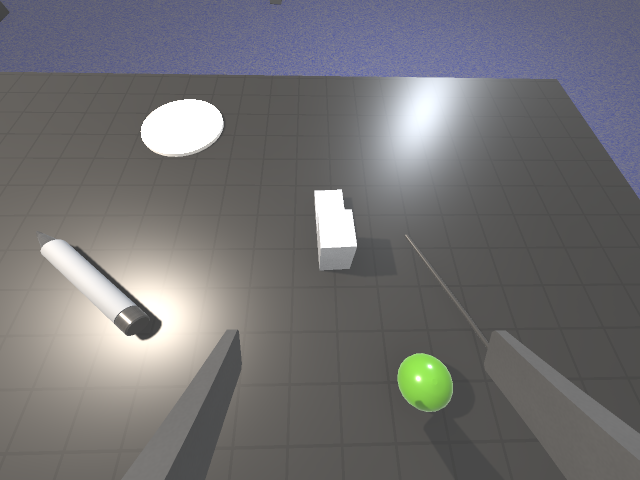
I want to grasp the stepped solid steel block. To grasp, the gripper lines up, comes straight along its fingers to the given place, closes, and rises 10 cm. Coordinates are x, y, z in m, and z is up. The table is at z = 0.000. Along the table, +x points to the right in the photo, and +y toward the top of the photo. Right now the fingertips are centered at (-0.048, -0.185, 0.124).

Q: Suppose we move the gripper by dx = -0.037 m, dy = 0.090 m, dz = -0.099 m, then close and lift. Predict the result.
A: A finger hits the stepped solid steel block on the way in.

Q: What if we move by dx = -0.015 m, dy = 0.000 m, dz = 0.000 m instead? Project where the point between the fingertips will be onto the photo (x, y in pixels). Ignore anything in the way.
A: (324, 347)

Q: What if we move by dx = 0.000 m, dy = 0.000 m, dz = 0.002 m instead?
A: (367, 347)

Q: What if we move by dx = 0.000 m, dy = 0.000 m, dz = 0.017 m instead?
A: (374, 342)

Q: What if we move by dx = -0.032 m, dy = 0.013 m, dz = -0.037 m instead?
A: (289, 327)
